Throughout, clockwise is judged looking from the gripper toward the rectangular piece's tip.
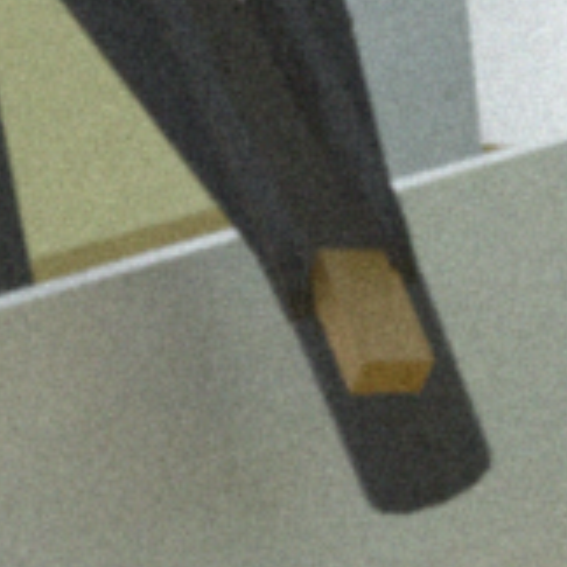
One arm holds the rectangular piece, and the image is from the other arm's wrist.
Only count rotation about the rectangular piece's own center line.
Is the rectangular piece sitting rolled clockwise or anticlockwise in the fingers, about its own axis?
Anticlockwise
